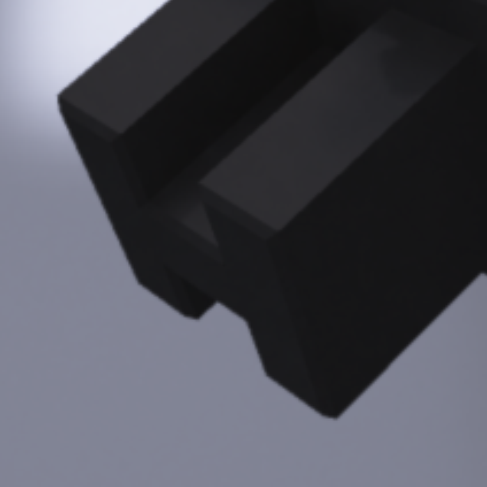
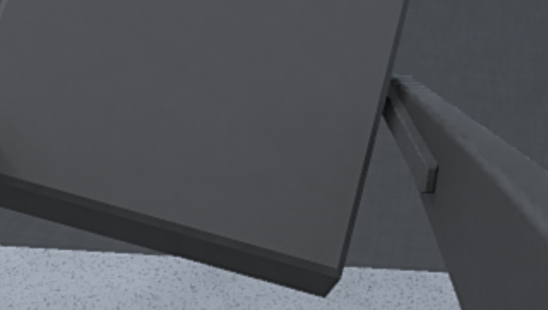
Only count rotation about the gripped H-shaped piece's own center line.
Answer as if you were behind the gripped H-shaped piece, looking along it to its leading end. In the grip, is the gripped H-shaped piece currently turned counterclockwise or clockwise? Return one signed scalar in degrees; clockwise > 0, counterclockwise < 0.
14

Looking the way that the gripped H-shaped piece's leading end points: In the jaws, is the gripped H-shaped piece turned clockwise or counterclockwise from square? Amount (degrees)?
clockwise, 14 degrees

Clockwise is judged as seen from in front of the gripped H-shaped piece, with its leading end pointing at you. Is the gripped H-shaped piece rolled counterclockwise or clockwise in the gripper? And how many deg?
counterclockwise, 14 degrees
